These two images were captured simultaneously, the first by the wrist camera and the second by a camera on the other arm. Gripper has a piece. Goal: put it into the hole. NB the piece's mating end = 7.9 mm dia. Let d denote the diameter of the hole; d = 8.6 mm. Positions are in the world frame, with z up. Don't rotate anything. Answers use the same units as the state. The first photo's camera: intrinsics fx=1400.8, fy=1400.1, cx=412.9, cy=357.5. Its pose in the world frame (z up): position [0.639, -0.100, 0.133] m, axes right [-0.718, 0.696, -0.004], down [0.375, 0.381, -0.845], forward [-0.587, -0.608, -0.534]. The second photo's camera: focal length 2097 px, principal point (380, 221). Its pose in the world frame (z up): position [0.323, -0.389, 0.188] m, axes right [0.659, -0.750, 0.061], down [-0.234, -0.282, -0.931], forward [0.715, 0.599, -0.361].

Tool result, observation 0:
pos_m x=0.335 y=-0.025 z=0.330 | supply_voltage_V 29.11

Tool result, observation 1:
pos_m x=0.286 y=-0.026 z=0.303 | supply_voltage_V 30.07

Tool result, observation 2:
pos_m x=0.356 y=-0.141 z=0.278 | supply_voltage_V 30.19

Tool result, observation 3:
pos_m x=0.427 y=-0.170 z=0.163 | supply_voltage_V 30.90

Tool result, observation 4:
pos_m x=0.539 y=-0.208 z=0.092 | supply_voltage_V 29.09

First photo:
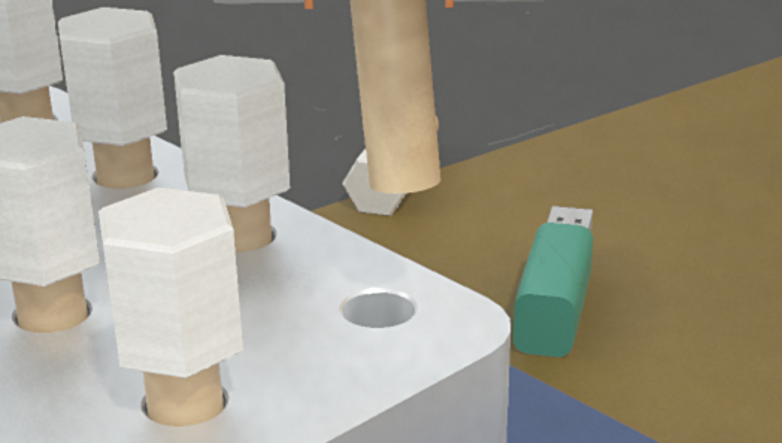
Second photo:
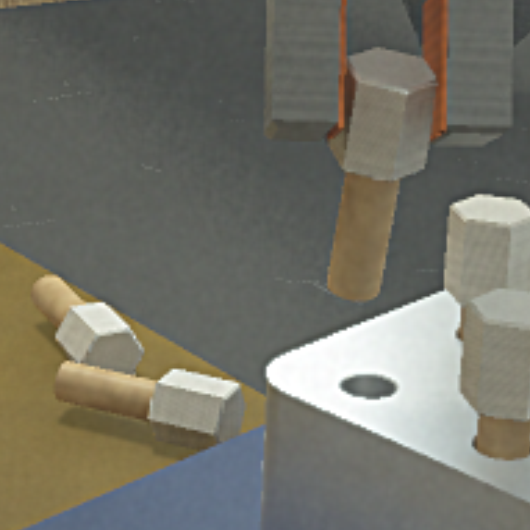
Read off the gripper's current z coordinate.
0.092
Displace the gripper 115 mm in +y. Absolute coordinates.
x=0.539 y=-0.093 z=0.092
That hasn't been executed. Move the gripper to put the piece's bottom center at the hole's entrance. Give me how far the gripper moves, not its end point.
x=0.002 y=-0.002 z=-0.016
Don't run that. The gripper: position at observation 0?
x=0.335 y=-0.025 z=0.330
